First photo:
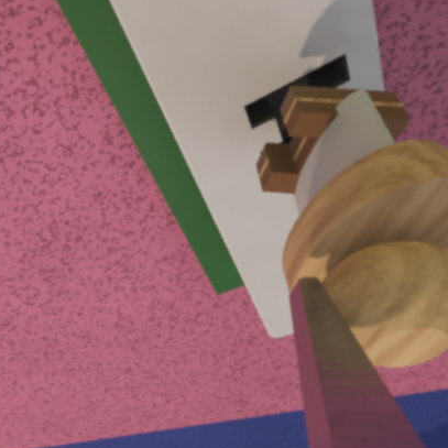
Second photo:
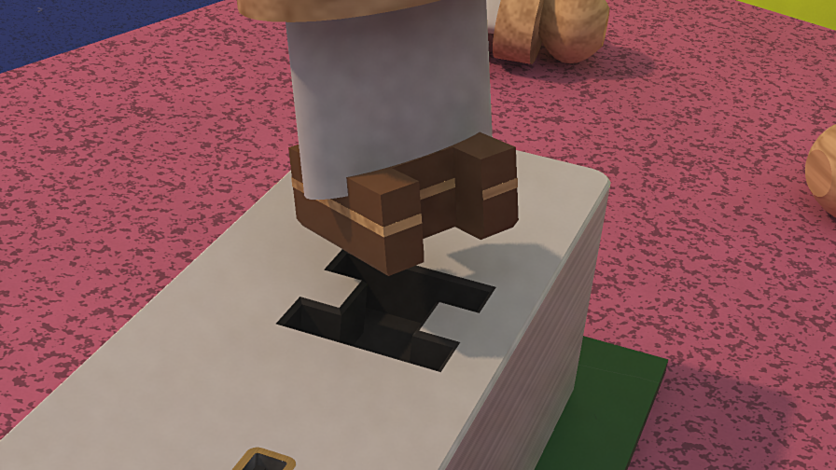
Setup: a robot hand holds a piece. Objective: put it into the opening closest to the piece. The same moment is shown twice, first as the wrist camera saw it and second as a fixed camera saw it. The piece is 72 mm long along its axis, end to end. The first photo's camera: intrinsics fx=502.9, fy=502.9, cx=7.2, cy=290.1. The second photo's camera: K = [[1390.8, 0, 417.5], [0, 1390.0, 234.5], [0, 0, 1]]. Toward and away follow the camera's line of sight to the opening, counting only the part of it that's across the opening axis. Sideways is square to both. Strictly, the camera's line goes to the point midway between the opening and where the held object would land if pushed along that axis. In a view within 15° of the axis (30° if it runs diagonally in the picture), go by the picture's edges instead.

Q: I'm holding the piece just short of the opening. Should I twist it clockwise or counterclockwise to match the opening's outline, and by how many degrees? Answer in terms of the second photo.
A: Counterclockwise, 33 degrees.

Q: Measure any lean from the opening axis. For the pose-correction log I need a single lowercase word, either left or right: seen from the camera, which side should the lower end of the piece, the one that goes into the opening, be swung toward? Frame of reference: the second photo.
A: left

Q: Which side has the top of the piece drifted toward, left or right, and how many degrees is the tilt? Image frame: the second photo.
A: Left, 9°

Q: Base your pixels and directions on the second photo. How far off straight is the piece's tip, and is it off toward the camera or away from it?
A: 4°, toward the camera

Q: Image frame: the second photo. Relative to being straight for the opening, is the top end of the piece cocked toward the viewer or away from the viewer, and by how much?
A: Away from the viewer, 4°

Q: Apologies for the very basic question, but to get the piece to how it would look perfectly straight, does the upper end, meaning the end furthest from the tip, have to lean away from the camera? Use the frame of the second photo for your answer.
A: No

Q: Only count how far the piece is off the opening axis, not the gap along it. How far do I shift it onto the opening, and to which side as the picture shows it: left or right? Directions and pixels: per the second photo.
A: 1.4 mm to the left

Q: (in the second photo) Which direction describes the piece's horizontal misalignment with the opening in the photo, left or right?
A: Right

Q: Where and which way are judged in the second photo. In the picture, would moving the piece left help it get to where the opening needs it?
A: Yes

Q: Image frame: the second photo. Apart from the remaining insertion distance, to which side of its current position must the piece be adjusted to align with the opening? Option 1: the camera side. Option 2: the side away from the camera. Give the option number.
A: 1
